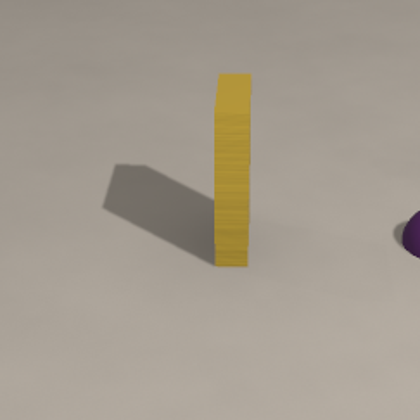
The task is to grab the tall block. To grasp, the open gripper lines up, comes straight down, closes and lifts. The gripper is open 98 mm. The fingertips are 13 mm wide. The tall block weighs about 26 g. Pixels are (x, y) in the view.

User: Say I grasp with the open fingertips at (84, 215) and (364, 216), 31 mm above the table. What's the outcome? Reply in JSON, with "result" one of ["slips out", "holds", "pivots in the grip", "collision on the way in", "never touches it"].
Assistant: {"result": "never touches it"}
